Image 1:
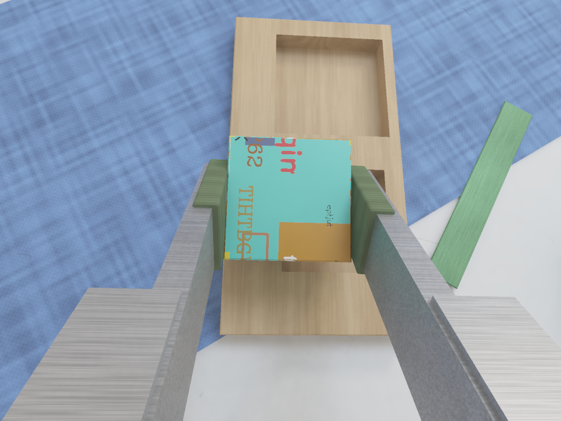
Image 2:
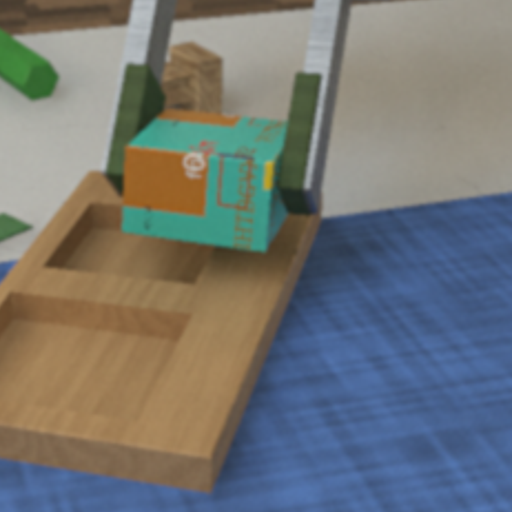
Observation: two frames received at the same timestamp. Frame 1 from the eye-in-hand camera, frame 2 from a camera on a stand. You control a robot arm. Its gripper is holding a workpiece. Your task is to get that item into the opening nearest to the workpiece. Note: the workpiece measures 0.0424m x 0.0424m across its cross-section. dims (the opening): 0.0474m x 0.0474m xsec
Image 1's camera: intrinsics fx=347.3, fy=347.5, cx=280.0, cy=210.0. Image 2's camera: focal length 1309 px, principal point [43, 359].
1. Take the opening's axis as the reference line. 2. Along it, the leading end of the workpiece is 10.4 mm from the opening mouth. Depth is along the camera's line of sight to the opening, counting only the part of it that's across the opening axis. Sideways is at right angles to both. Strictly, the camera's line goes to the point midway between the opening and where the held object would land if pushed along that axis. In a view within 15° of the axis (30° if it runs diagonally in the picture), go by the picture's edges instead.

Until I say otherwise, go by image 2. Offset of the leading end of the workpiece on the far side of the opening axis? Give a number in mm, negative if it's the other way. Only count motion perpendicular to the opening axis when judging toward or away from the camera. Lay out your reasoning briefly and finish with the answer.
Image 2: lower end at [210, 218], opening at [139, 240]
Image 1: lower end at [285, 209], opening at [335, 218]
Let g be the gap along the axis, d the offset away from image 2's camera, and s the offset to the right in image 2
s ≈ 21.7 mm
In image 2 it looks 5.9 mm out along the axis: 0.89 g + 0.45 d - 0.01 s = 5.9
In image 1 it looks -17.4 mm across the axis (right is positive): 0.85 d - 0.53 s = -17.4
Solving: g = 10.4 mm, d = -6.9 mm
Final answer: -6.9
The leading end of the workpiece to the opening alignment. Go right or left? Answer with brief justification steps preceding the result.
Lower end at [210, 218], opening at [139, 240]
Gap along the axis ≈ 10.4 mm
Pushed straight in, it lands at [210, 249]
Its miss has a component of 70.7 px right
Scale that way ≈ 3.26 px/mm
Offset = 70.7 / 3.26 = 21.7 mm
Final answer: left
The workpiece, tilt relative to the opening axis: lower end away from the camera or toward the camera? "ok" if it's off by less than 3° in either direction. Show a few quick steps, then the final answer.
Lower end at [210, 218]
20 mm back along its center line: [214, 154]
If it were straight, that would be at [210, 157]
The difference has a component of 2.5 px away from the camera
At about 1.35 px/mm, that's 2.5 / 1.35 = 1.9 mm
Its top leans asin(1.9 / 20) = 5° that way, so its lower end points toward the camera
Final answer: toward
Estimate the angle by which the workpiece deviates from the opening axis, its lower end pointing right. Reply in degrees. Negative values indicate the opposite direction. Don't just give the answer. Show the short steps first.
Lower end at [210, 218]
20 mm back along its center line: [214, 154]
If it were straight, that would be at [210, 157]
The difference has a component of 4.0 px right
At about 3.43 px/mm, that's 4.0 / 3.43 = 1.2 mm
Its top leans asin(1.2 / 20) = 3° that way, so its lower end points left
Final answer: -3
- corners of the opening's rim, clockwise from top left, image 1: [282, 166], [384, 170], [391, 273], [281, 271]
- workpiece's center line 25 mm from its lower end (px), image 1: [288, 198]
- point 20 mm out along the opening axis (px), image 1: [346, 206]
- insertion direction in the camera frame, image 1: [-0.06, 0.25, 0.97]
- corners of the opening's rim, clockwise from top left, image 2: [90, 202], [231, 215], [194, 284], [42, 267]
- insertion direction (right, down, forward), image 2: [0.06, 0.85, 0.52]
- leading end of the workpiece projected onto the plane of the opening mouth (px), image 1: [284, 215]
